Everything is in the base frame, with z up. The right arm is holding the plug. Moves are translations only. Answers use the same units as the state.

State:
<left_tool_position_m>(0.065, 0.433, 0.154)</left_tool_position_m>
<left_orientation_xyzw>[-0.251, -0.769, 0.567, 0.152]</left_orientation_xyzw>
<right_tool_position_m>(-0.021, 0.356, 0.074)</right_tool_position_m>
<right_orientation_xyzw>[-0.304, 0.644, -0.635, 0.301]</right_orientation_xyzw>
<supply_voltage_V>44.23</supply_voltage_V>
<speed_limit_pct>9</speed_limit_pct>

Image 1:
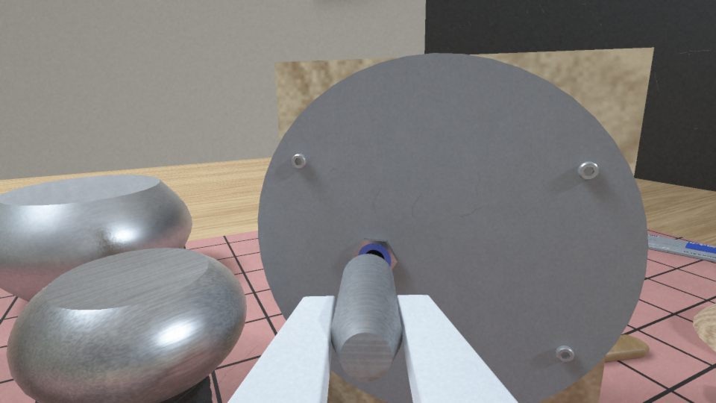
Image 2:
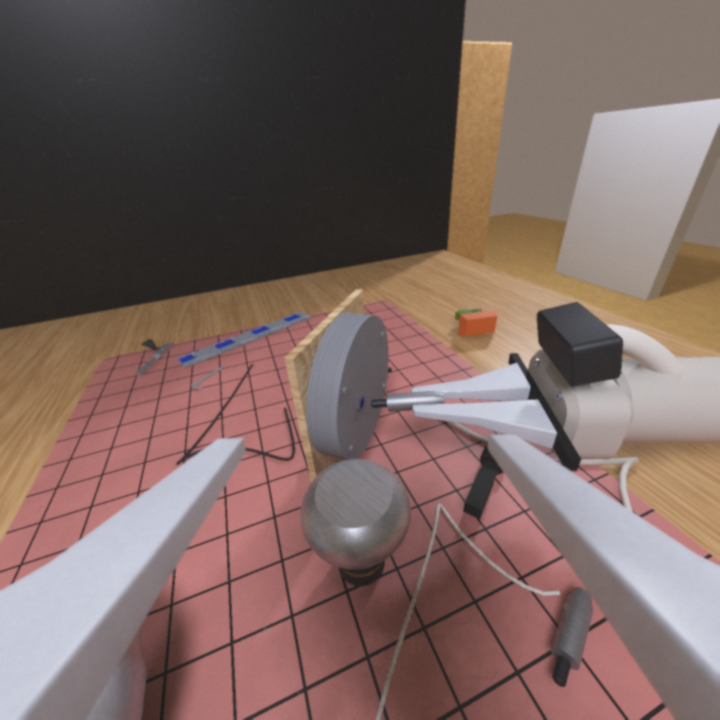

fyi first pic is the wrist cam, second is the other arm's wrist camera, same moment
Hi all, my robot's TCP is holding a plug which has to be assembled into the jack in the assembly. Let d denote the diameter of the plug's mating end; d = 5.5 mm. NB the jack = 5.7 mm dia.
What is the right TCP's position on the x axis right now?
-0.021 m
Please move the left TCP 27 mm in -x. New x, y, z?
(0.038, 0.433, 0.154)
